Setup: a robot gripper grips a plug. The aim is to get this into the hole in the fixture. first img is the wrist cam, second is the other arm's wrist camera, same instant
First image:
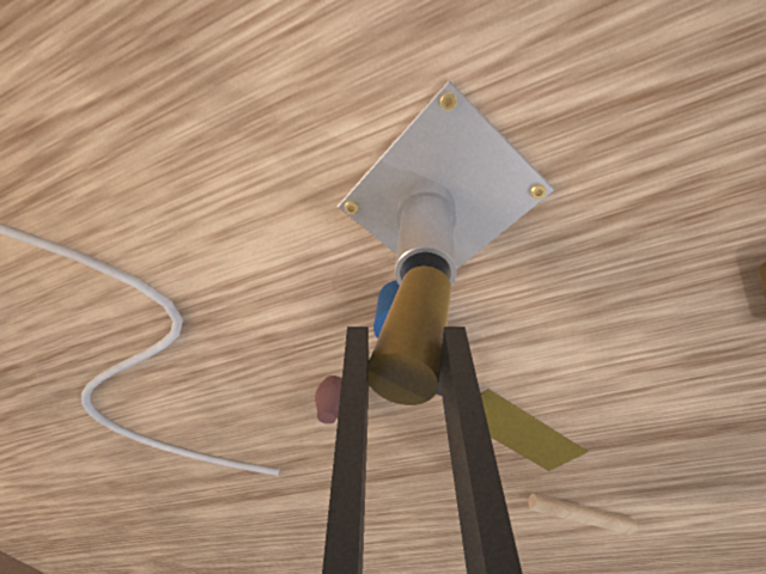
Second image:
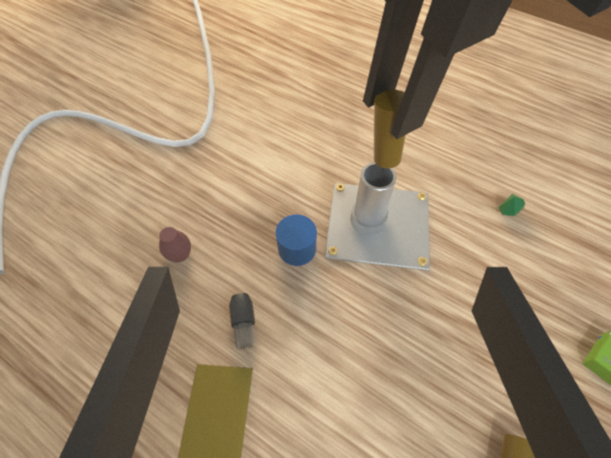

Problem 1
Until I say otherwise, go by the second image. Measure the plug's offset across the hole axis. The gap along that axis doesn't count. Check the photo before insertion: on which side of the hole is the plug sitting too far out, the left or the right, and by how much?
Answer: The right, 3.0 mm

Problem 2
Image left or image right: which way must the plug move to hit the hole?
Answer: Image left

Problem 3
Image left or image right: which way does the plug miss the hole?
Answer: Image right

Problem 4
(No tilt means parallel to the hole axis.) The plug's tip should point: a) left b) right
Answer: a

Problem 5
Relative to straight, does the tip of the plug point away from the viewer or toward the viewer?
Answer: toward

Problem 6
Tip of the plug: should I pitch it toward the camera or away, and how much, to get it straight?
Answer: Away, 6°

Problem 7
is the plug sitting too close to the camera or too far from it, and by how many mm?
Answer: too far from the camera, 2.9 mm

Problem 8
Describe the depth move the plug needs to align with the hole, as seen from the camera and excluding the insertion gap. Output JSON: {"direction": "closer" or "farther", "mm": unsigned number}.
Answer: {"direction": "closer", "mm": 2.9}
